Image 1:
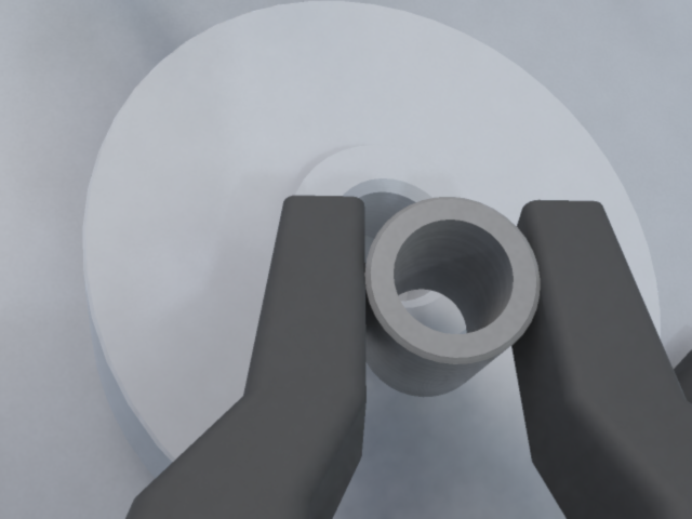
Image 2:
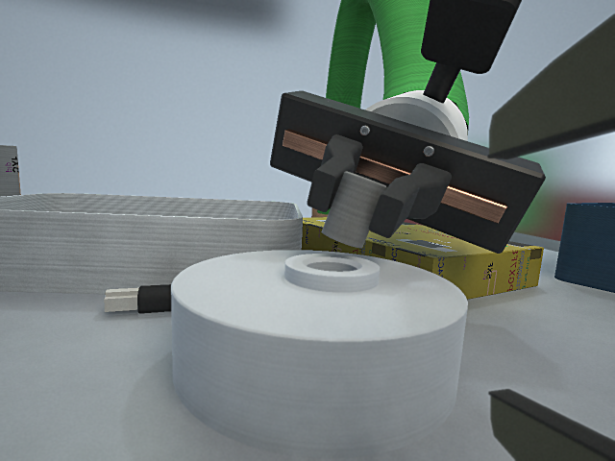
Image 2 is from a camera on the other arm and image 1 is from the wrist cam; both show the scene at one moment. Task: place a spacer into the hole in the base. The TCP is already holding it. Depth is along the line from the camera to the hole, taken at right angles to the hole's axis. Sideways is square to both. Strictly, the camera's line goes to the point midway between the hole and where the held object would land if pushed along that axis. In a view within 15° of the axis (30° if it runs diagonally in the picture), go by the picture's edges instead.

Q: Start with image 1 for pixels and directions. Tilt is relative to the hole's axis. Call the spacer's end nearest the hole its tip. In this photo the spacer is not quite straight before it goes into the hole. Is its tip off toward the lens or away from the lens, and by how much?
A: Away from the lens, 15.5°
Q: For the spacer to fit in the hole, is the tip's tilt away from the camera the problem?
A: Yes
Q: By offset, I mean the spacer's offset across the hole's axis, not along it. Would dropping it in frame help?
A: No
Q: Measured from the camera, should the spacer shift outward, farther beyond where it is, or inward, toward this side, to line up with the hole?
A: Outward
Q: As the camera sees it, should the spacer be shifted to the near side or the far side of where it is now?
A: the far side
